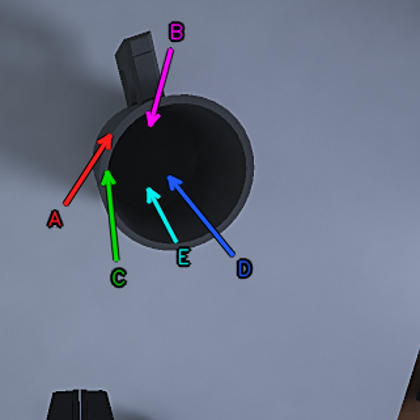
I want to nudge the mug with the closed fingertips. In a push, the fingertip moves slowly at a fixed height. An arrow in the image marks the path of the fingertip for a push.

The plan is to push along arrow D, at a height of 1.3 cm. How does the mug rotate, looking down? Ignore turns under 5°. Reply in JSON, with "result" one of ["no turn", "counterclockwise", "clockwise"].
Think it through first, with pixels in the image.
The push goes from (232, 254) to (169, 177).
In the image, it goes mostly up.
The center of mass is at (154, 155). Projected to the push's height, it's at (148, 152).
The push's line passes through the center of mass.
Pushing up, through the center of mass, slides it with almost no turn.
Answer: {"result": "no turn"}
